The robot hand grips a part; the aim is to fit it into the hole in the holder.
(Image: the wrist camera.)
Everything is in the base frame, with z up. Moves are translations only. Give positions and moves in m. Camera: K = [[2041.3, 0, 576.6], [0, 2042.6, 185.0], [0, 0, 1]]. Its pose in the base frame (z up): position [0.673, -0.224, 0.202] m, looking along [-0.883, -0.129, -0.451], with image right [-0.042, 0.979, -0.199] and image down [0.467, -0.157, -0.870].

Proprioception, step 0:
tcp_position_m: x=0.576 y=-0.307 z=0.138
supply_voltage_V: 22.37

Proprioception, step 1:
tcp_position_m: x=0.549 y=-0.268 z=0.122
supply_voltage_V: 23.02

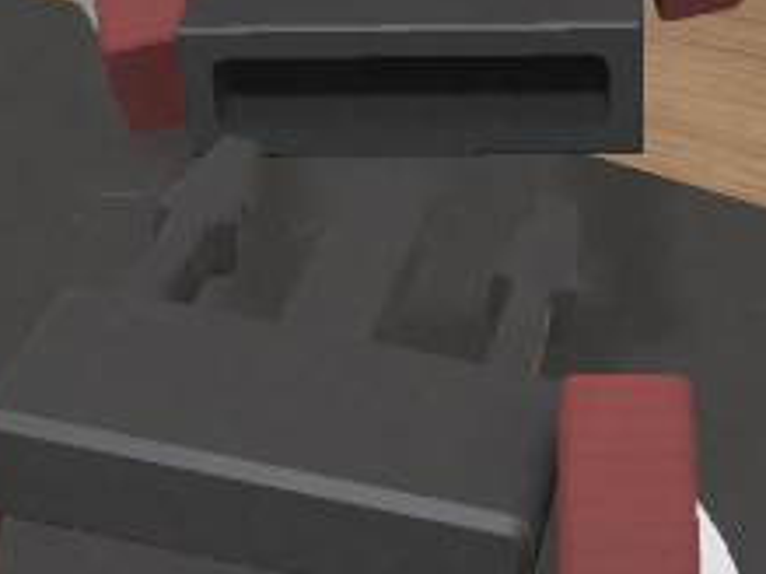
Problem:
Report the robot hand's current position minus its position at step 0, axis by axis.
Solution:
x=-0.027 y=0.039 z=-0.016

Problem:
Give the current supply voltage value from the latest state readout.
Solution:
23.02 V

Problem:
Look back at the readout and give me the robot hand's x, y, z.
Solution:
x=0.549 y=-0.268 z=0.122

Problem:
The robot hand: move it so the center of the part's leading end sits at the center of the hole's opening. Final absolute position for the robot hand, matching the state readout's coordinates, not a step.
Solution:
x=0.535 y=-0.267 z=0.126
